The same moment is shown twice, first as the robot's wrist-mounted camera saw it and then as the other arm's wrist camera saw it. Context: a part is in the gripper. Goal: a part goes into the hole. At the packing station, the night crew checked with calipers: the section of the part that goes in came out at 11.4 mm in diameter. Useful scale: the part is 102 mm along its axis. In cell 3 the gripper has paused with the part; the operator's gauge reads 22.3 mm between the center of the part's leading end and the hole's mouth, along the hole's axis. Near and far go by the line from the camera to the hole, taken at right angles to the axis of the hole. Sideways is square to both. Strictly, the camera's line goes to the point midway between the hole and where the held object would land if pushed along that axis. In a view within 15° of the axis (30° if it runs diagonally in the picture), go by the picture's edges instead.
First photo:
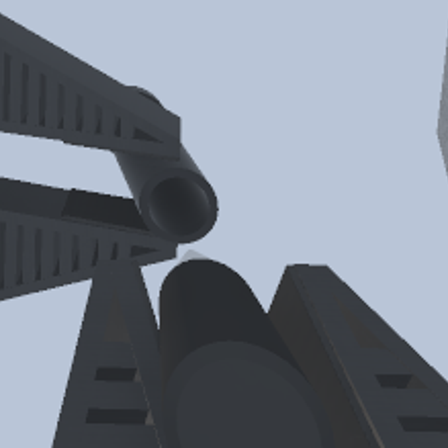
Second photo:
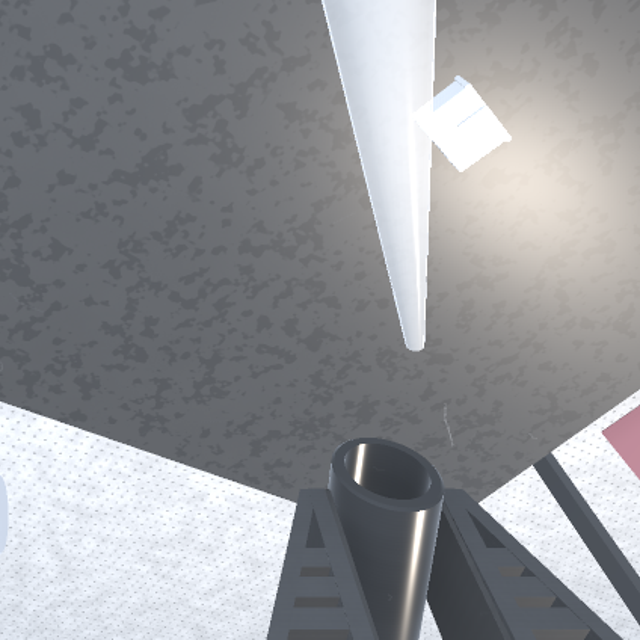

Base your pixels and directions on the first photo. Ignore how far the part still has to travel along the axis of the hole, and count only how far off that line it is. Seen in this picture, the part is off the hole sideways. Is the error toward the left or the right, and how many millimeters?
Toward the left, 2 mm
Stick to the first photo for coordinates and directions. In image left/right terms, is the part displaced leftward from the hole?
Yes
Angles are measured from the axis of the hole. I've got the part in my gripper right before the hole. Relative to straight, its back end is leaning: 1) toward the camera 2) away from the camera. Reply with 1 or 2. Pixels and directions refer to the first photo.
1
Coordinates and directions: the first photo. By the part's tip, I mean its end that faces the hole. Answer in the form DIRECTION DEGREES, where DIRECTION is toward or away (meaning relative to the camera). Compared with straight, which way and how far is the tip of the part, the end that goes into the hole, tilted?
away 20
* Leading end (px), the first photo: [191, 256]
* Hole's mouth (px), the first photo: [178, 206]
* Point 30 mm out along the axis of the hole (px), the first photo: [218, 277]
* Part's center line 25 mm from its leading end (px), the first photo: [198, 277]
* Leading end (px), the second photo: [415, 345]
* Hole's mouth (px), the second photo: [386, 469]
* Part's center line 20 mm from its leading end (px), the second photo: [402, 222]
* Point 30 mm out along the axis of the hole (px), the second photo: [412, 284]
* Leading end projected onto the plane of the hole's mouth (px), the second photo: [395, 482]
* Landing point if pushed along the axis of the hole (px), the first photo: [165, 206]
